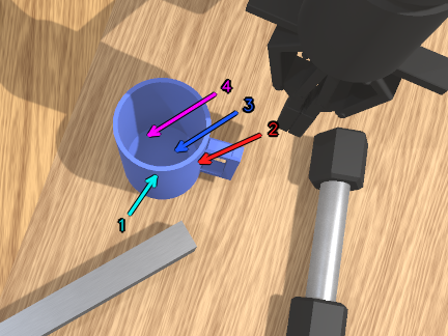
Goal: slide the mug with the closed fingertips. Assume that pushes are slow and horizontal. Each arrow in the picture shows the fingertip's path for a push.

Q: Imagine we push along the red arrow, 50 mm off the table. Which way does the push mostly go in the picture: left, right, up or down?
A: left

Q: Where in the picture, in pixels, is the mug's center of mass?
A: (169, 149)

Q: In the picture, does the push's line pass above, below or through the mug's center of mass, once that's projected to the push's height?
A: Below it

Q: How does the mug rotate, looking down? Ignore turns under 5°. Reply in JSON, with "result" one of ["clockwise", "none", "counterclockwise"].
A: {"result": "clockwise"}
